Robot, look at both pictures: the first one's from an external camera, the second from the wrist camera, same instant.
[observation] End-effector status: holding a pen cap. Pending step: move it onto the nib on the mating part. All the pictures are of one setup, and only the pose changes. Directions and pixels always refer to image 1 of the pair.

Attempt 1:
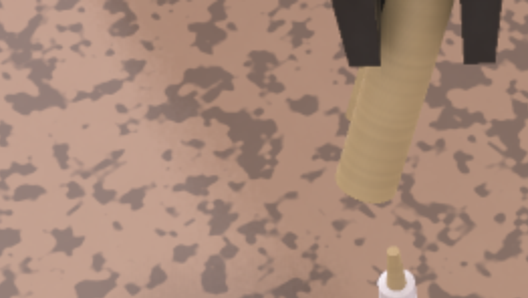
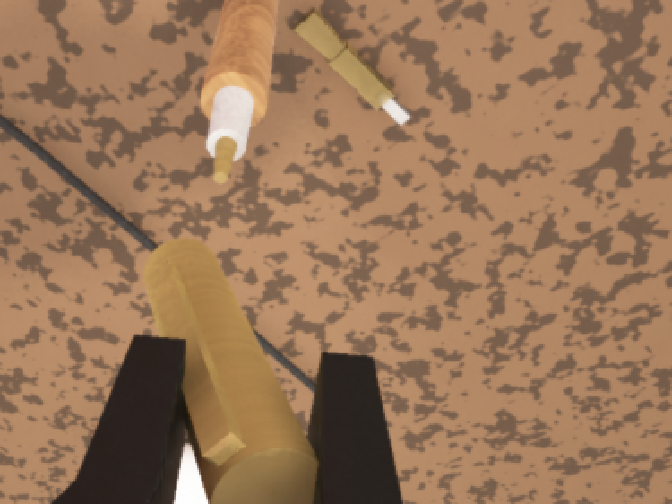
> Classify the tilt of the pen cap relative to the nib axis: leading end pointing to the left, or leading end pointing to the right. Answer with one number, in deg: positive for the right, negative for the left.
-19
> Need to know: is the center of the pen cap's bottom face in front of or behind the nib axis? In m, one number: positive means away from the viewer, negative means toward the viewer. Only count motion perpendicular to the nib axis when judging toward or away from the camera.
-0.0017
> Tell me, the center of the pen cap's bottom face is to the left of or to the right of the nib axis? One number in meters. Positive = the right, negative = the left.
-0.0041
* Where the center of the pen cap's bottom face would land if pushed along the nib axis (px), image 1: (374, 259)
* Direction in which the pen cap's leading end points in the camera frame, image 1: [-0.29, 0.73, 0.62]

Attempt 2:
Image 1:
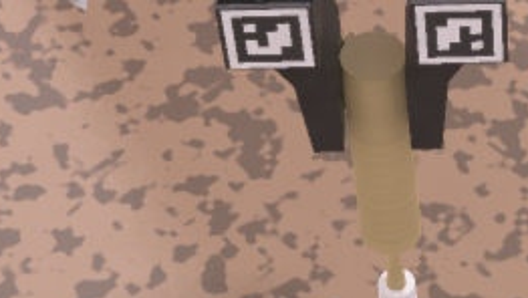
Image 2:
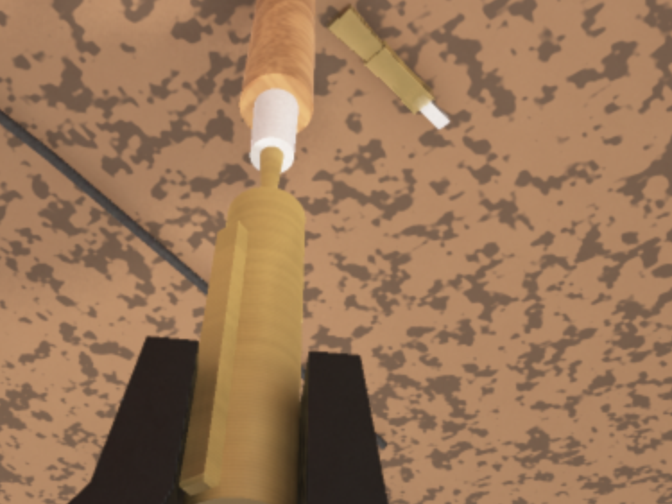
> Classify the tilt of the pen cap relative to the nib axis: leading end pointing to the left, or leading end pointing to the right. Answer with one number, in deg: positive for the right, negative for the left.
0
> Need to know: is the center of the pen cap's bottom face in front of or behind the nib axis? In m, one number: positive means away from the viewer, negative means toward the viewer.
0.0000
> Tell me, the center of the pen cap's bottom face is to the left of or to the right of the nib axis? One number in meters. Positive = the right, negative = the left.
0.0000
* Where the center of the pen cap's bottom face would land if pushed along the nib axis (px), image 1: (393, 251)
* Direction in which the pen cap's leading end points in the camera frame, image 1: [0.00, 0.53, 0.85]

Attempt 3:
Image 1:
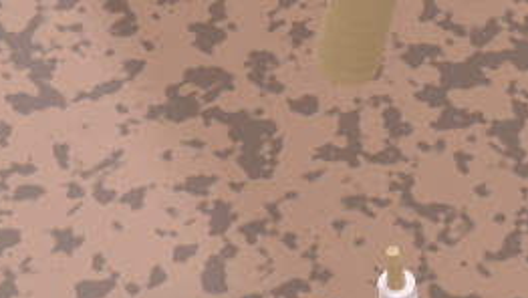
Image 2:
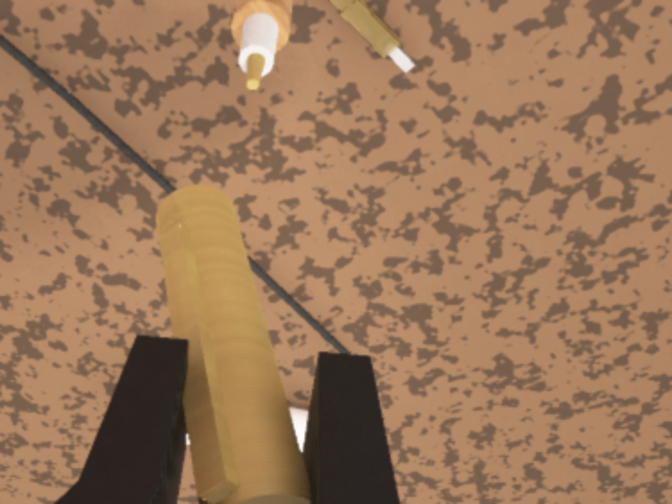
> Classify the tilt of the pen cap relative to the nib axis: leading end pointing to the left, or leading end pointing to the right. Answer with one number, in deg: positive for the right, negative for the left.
-15
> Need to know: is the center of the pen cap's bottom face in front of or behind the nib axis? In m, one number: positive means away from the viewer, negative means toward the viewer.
+0.0055
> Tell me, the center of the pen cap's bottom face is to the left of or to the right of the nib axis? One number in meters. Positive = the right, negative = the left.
-0.0052
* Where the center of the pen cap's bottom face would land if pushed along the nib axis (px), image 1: (365, 232)
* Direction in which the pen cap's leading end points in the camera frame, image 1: [-0.25, 0.52, 0.81]

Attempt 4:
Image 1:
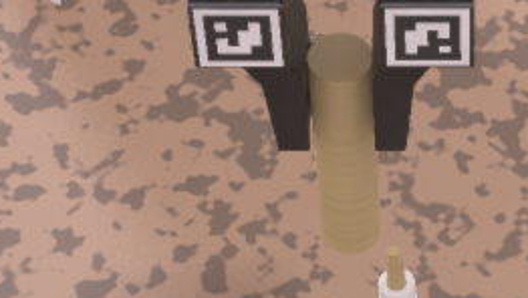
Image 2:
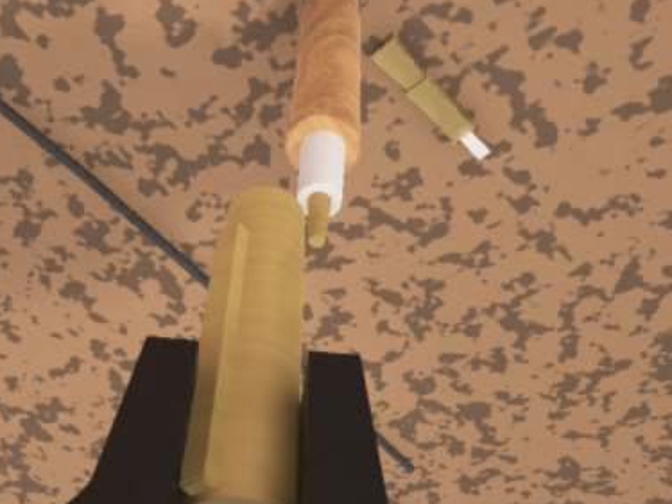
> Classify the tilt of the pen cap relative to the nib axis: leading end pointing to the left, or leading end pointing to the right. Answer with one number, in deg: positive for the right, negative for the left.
-2
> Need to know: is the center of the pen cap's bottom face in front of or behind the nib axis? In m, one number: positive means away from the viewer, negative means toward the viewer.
+0.0055
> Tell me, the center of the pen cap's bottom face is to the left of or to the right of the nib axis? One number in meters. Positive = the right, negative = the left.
-0.0081
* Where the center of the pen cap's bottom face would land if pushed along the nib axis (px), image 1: (352, 234)
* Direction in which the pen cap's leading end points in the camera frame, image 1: [-0.03, 0.53, 0.84]

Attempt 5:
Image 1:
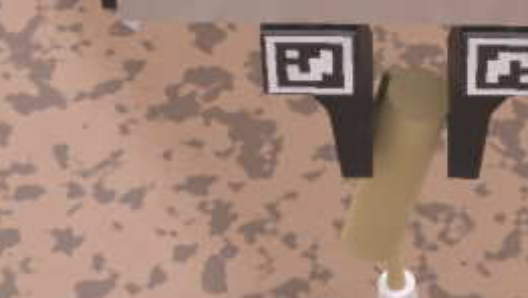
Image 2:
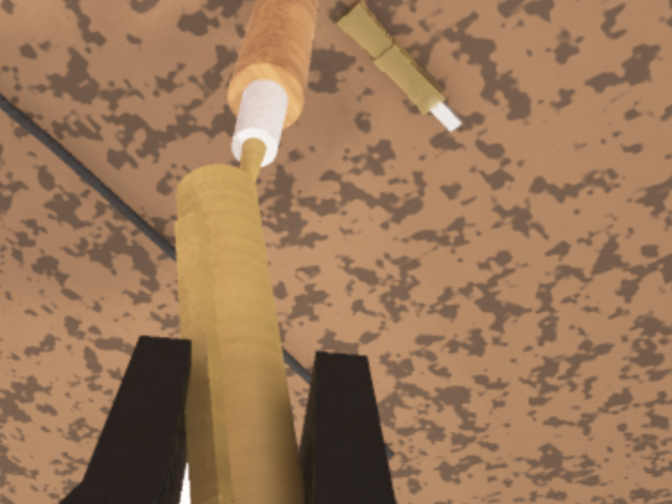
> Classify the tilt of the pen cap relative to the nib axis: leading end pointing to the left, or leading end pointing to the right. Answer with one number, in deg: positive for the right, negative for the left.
-13
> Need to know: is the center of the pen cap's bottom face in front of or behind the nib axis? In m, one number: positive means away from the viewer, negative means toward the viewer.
+0.0012
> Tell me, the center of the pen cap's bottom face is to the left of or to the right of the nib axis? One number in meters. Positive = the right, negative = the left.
-0.0040
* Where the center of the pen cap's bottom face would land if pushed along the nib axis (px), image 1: (373, 248)
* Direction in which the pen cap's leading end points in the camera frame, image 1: [-0.24, 0.42, 0.88]
